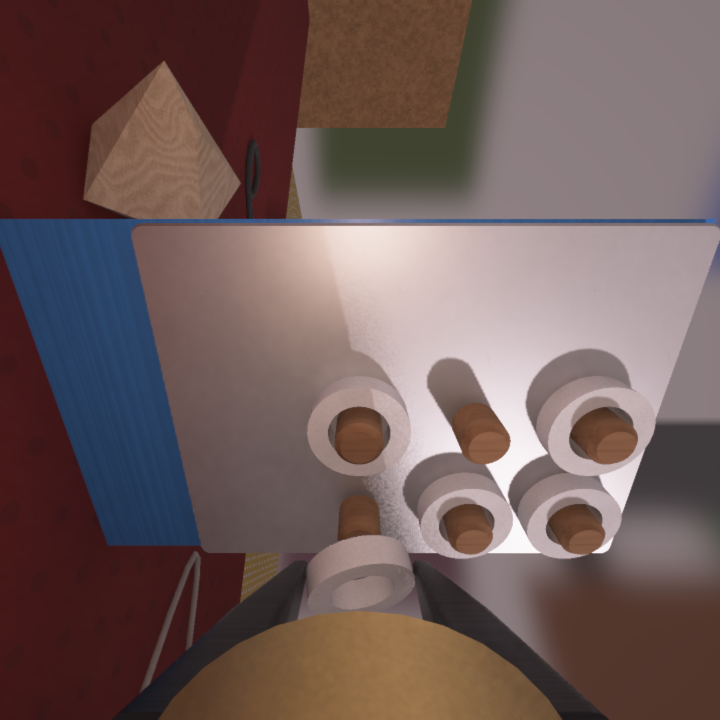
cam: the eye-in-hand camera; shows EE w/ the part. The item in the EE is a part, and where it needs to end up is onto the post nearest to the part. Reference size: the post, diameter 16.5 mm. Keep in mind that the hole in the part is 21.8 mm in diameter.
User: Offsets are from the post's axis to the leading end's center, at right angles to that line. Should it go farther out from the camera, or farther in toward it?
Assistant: Farther in toward the camera, 1 mm.

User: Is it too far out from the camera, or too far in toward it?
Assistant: Too far out from the camera, 1 mm.

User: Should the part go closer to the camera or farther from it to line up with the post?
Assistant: Closer

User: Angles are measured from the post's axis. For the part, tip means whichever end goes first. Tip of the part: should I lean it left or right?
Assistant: Right.

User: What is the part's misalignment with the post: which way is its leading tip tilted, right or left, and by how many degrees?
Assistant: Left, 10.4 degrees

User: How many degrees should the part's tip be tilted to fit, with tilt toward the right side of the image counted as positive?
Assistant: 10.4°

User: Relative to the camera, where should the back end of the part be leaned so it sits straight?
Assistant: Toward the camera

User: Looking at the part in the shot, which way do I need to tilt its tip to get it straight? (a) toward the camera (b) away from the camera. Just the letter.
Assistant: b

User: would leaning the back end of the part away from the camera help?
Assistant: no
